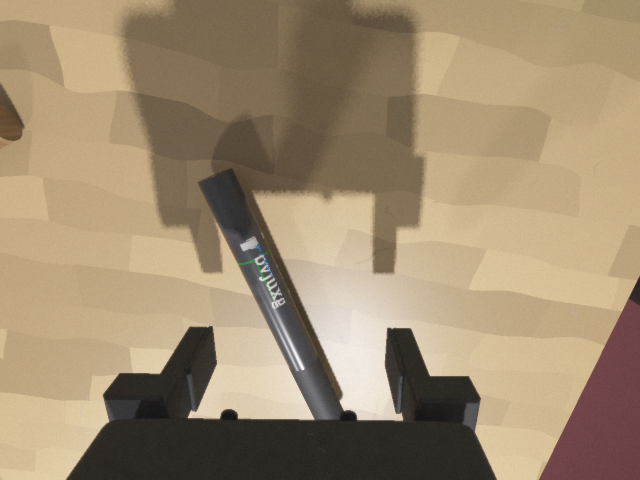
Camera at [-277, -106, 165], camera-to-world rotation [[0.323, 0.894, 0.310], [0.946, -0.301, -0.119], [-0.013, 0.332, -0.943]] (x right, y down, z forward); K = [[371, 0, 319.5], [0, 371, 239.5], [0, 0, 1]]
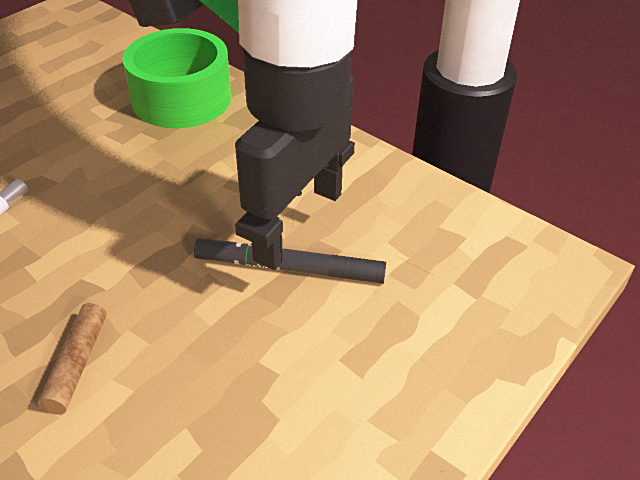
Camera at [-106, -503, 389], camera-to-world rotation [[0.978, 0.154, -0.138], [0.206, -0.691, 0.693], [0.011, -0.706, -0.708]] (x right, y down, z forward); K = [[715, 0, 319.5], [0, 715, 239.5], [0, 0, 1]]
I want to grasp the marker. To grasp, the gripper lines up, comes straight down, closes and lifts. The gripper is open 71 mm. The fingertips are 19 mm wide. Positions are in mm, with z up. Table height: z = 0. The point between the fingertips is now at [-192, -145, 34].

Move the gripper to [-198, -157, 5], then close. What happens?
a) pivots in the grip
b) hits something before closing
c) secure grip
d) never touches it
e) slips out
c
